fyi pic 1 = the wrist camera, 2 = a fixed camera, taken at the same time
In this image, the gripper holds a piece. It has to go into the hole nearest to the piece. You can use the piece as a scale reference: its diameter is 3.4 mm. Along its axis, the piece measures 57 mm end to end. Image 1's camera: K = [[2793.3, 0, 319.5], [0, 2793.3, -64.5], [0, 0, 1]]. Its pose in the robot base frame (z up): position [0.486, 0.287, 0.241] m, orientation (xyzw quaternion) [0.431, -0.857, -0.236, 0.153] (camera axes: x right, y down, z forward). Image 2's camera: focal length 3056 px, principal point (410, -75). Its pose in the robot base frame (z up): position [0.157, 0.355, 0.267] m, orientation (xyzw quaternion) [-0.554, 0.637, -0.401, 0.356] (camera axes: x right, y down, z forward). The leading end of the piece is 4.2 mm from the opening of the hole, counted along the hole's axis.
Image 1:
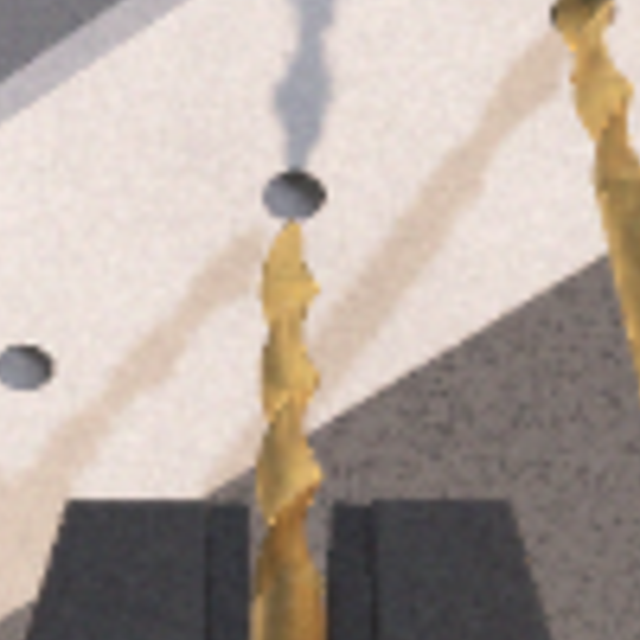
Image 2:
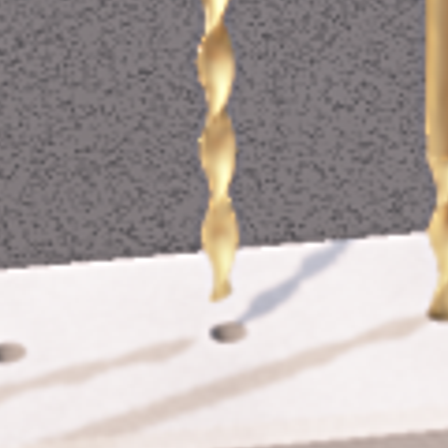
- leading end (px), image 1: (290, 246)

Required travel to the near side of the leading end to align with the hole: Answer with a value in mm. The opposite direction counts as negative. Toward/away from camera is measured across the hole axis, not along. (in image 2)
-0.1
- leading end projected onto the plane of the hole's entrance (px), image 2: (222, 333)
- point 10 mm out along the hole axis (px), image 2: (224, 240)
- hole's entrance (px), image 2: (228, 332)
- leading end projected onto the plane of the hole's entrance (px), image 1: (286, 201)
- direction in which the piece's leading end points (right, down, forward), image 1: [-0.01, -0.44, 0.90]
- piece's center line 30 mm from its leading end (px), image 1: (289, 584)
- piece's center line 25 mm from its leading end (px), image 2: (214, 43)

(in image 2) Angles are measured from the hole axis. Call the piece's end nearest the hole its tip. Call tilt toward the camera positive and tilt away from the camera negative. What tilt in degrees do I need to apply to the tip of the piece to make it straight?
-7°

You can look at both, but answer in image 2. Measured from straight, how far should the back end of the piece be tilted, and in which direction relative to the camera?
7°, toward the camera
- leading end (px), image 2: (221, 295)
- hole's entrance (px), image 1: (293, 196)
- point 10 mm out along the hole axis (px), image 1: (303, 306)
